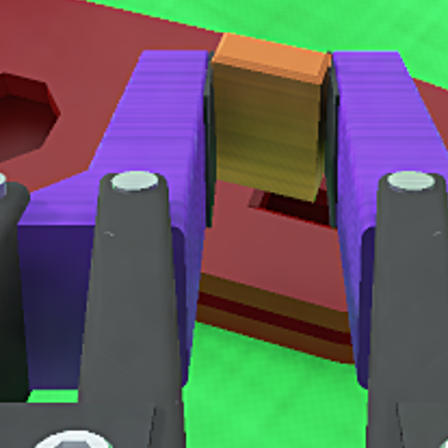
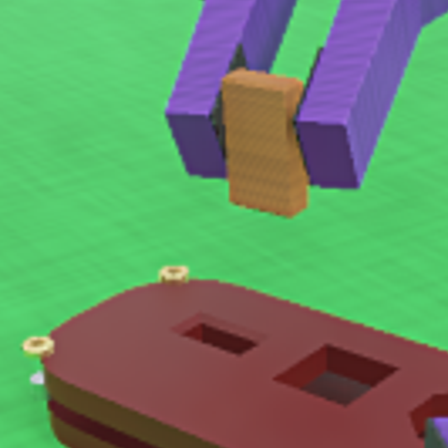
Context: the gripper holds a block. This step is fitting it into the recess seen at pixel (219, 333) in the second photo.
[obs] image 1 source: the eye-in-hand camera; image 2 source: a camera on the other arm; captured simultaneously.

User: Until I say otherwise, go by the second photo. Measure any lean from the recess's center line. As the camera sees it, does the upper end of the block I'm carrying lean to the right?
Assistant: No
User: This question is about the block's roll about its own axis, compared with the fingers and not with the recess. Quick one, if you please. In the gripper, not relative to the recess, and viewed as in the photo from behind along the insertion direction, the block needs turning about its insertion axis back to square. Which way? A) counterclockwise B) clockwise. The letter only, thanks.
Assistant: A
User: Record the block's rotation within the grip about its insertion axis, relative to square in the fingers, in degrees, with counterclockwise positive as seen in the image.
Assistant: -17°
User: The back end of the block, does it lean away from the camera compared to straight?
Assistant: No
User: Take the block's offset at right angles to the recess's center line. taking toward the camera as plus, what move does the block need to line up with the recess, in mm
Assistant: +9 mm
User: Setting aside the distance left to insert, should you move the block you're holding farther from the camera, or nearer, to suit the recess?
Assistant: Nearer
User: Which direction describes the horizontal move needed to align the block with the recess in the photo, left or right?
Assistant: Left
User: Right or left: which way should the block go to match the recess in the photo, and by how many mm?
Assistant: Left, 11 mm
